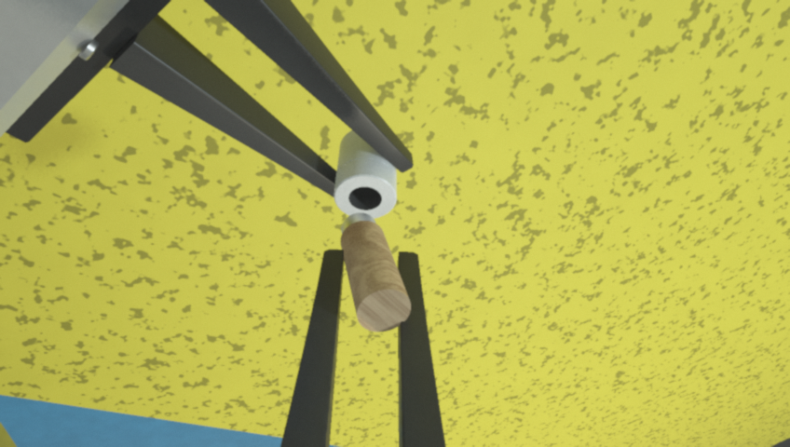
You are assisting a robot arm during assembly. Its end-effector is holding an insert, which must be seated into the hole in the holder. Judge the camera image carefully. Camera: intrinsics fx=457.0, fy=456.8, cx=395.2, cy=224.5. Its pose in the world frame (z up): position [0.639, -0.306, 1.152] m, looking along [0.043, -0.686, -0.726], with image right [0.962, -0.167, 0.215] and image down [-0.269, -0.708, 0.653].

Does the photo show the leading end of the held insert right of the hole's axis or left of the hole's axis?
Left
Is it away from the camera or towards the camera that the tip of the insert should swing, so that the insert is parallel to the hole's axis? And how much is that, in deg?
Towards, 18°
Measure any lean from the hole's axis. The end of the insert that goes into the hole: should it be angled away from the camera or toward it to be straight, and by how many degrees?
Toward the camera, 18°
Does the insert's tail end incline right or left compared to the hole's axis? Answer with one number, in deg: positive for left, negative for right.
-11
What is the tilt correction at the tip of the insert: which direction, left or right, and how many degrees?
Right, 11°
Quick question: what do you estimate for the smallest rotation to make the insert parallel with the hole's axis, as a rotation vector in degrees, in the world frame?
[14, -15, 2]
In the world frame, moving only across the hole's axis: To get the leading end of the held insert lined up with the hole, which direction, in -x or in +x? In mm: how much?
+x, 0.9 mm
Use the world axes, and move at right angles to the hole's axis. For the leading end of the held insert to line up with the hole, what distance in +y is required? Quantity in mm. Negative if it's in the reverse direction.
-2.2
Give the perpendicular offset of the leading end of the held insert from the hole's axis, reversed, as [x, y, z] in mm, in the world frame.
[0.9, -2.2, 0.1]
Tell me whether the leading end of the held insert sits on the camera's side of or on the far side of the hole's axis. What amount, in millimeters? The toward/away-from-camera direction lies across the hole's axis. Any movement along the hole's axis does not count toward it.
Camera's side, 1.9 mm
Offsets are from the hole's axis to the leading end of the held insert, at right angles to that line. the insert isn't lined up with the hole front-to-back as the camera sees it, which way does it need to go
back, away from the camera
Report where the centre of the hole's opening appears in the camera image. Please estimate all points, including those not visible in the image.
[365, 198]
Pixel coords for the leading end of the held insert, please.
[358, 227]
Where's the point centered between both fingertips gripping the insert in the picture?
[371, 255]
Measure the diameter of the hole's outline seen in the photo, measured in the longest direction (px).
33 px
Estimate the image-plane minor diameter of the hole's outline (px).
24 px
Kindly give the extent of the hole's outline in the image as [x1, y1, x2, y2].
[348, 186, 381, 210]
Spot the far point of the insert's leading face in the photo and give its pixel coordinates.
[358, 241]
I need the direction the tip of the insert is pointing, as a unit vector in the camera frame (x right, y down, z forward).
[-0.22, -0.51, 0.83]
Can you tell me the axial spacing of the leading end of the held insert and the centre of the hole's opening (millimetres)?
13.6 mm
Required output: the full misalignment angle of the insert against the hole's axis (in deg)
21°
